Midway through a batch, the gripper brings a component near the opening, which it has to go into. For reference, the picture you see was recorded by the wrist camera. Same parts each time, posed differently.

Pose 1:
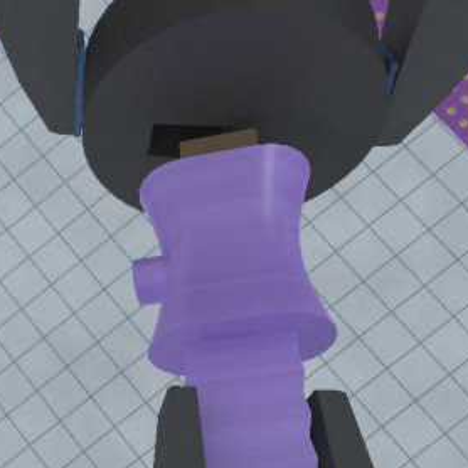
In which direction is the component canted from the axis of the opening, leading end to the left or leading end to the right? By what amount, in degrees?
left, 1°
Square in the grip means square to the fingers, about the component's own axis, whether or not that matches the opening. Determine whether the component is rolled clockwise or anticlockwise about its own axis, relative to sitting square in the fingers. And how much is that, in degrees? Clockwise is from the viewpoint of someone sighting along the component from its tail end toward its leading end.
anticlockwise, 17°
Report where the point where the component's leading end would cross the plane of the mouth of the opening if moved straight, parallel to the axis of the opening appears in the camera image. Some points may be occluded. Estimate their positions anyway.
(218, 144)
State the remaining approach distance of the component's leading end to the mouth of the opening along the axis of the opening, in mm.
1.1 mm

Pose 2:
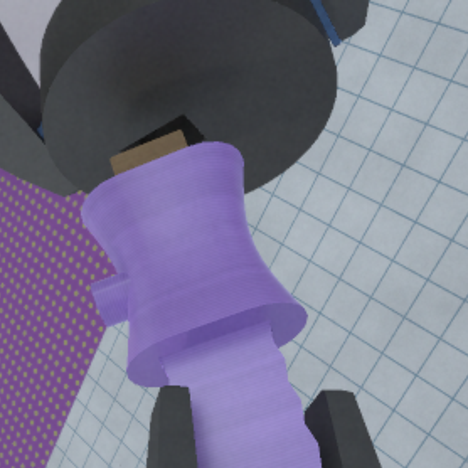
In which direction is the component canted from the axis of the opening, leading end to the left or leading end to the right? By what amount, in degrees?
left, 10°
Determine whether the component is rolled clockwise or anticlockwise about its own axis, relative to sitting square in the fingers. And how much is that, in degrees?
anticlockwise, 20°
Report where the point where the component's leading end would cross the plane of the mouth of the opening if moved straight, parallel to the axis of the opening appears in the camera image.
(145, 127)
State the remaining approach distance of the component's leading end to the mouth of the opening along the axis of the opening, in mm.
7.5 mm

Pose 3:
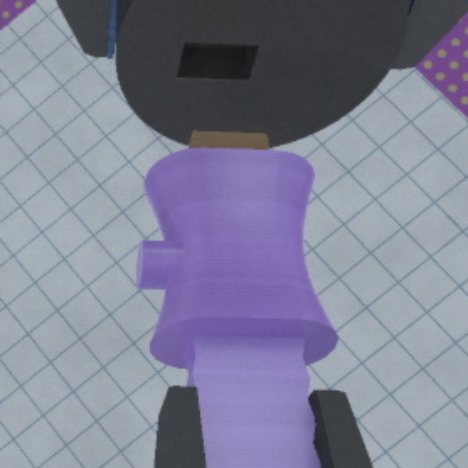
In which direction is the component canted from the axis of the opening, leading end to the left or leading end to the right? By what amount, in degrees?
0°
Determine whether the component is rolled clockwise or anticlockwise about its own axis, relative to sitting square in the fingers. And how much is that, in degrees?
0°
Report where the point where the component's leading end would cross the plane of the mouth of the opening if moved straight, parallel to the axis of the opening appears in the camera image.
(217, 62)
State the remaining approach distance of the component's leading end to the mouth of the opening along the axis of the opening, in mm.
22.4 mm

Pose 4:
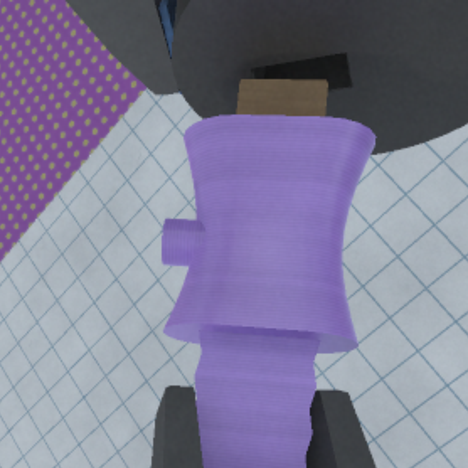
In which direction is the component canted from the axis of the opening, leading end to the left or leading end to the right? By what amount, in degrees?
right, 1°
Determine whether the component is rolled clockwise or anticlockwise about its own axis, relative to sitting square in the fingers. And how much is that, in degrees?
anticlockwise, 13°
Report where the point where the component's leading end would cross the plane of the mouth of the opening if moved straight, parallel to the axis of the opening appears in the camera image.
(282, 83)
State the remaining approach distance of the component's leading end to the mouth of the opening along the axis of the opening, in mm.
1.4 mm

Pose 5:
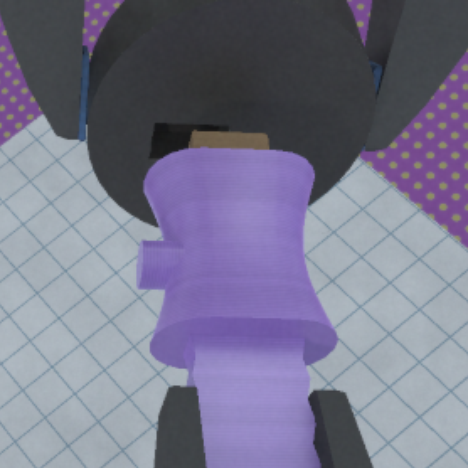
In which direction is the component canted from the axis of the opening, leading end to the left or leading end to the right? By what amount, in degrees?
right, 2°
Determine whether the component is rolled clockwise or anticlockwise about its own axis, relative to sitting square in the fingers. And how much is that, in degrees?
0°
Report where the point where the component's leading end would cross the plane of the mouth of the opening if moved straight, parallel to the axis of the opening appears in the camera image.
(221, 120)
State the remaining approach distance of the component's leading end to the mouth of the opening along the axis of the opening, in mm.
7.8 mm

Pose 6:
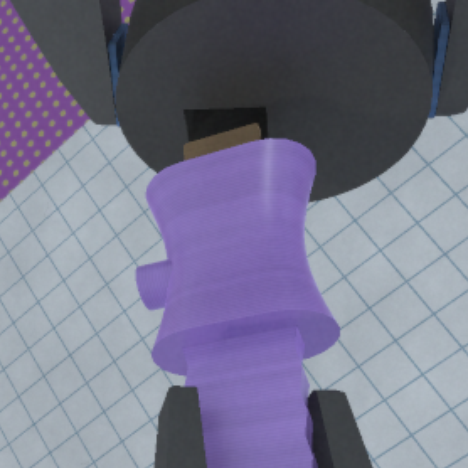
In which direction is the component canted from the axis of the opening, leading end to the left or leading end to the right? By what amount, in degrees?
left, 10°
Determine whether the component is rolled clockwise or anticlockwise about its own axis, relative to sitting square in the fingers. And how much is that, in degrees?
anticlockwise, 27°
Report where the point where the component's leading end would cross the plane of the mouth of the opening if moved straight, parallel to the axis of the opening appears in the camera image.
(227, 131)
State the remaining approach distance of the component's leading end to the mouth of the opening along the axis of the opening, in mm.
3.7 mm

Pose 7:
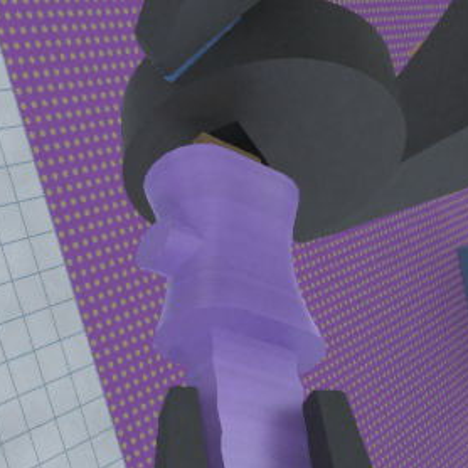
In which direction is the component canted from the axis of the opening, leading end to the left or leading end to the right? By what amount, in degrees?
left, 1°
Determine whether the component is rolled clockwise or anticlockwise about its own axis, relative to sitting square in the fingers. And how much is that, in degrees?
clockwise, 27°
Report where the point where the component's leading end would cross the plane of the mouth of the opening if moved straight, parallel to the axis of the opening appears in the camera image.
(216, 140)
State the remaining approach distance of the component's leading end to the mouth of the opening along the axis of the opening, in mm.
4.5 mm

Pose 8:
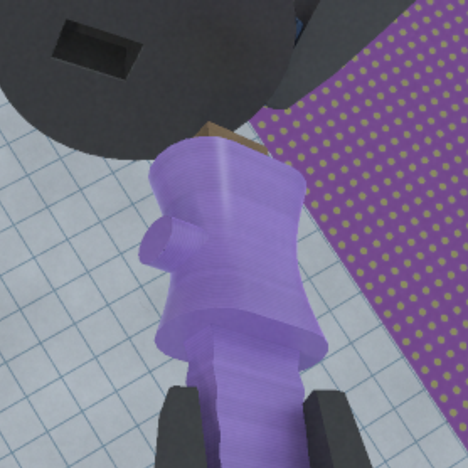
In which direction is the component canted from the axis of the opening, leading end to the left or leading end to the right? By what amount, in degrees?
left, 2°
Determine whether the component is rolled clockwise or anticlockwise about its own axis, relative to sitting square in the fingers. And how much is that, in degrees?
clockwise, 26°
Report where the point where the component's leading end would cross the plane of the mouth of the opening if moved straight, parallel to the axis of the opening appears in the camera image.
(222, 101)
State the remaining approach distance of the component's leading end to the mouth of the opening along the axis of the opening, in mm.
12.2 mm
